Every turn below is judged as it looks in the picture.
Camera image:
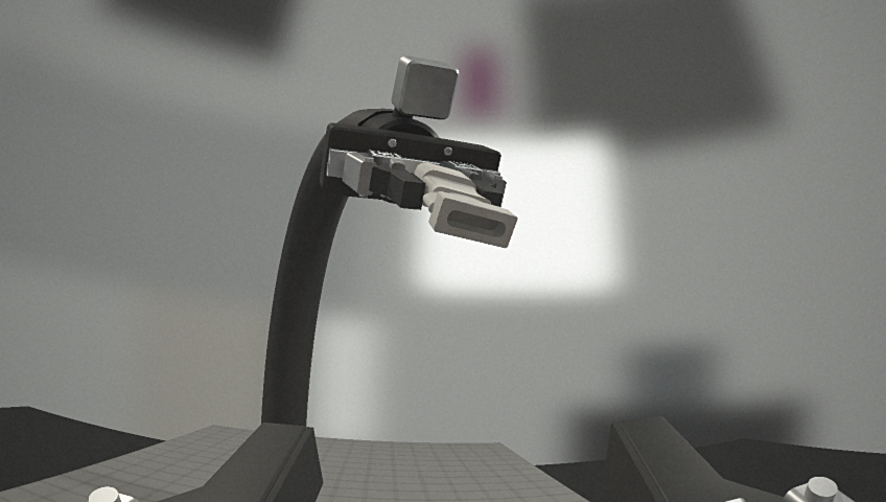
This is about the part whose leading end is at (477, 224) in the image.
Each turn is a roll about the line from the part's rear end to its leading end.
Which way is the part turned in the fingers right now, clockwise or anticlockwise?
clockwise
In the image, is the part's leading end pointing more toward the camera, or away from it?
toward
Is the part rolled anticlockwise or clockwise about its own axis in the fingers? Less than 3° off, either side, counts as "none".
clockwise
